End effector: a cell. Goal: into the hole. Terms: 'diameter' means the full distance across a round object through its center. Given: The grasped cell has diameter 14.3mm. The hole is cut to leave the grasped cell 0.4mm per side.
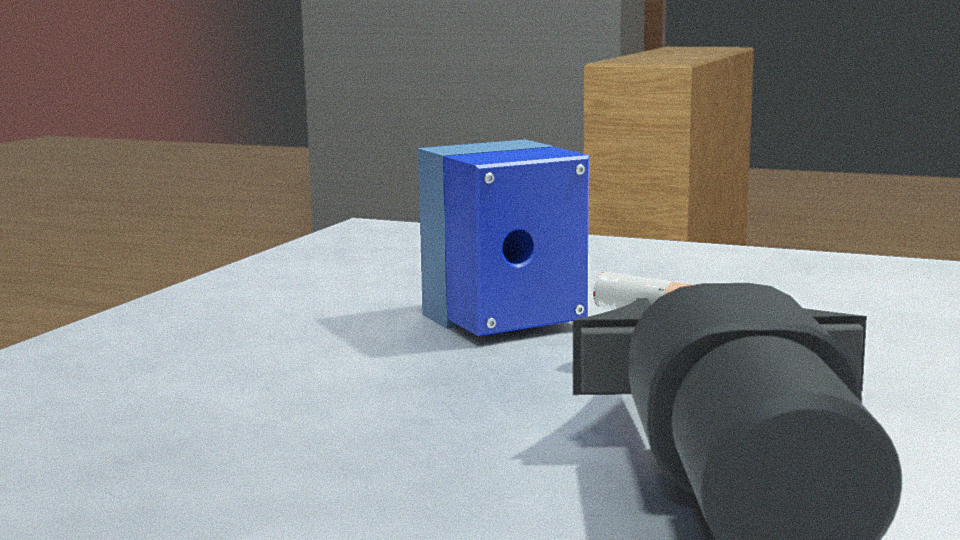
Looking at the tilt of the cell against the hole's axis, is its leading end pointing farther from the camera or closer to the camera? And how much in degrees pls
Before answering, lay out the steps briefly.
Leading end at (600, 289)
20 mm back along its center line: (646, 296)
If it were straight, that would be at (627, 300)
The difference has a component of 20.3 px farther from the camera
At about 2.07 px/mm, that's 20.3 / 2.07 = 9.8 mm
Its tail end leans asin(9.8 / 20) = 29° that way, so its leading end points closer to the camera
Answer: 29° closer

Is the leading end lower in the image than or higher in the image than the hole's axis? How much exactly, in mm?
3.5 mm lower

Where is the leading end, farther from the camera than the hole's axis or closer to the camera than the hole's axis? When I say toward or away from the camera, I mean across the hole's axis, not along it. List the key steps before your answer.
Leading end at (600, 289), hole at (519, 247)
Gap along the axis ≈ 40.0 mm
Pushed straight in, it lands at (550, 268)
Its miss has a component of 37.3 px farther from the camera
Scale that way ≈ 2.0 px/mm
Offset = 37.3 / 2.0 = 18.6 mm
Answer: Farther
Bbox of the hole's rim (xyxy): [503, 229, 534, 264]
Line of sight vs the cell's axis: 66°
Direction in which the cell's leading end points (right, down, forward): [-0.85, -0.13, 0.50]
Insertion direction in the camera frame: [-0.44, -0.20, 0.87]
